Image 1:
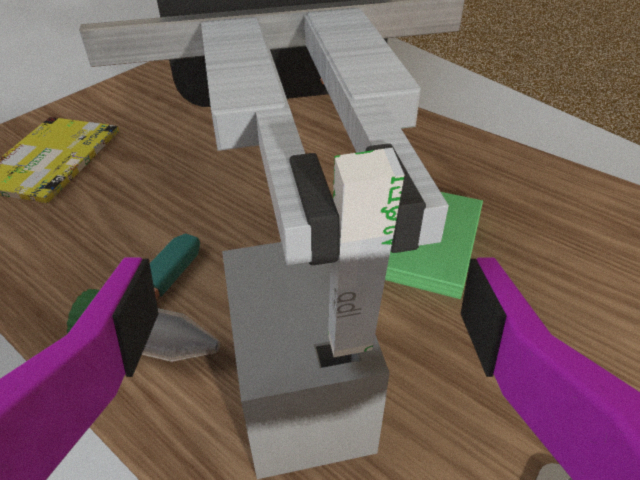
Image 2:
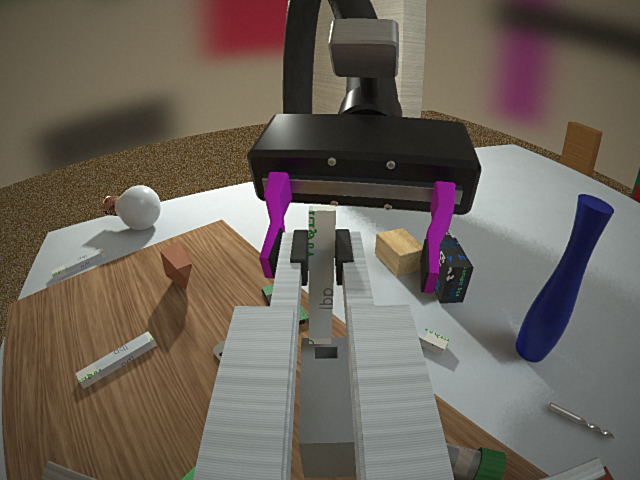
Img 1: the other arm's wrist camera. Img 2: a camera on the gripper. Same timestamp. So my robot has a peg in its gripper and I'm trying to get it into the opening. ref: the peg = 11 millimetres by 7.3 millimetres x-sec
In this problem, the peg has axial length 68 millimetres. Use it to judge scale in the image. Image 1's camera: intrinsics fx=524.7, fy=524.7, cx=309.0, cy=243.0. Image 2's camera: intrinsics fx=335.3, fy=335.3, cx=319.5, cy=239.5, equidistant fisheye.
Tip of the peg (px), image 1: (349, 342)
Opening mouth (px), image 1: (337, 352)
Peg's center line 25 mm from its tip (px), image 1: (355, 294)
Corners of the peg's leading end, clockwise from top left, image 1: (328, 334), (365, 327), (372, 350), (333, 357)
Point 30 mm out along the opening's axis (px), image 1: (339, 283)
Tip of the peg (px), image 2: (320, 339)
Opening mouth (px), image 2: (326, 352)
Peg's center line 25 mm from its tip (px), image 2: (320, 297)
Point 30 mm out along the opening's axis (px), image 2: (326, 310)
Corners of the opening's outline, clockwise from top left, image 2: (314, 346), (336, 346), (337, 357), (314, 358)
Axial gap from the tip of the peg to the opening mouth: 7.3 mm
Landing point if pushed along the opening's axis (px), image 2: (320, 348)
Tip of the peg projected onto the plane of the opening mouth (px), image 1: (349, 357)
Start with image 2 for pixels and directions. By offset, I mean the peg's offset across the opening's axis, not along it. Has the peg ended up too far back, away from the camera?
Yes
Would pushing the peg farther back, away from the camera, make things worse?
Yes
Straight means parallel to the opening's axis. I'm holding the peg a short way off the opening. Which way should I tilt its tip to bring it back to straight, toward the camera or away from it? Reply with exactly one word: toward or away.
away
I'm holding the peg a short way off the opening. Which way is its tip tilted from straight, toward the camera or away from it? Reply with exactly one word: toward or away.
toward
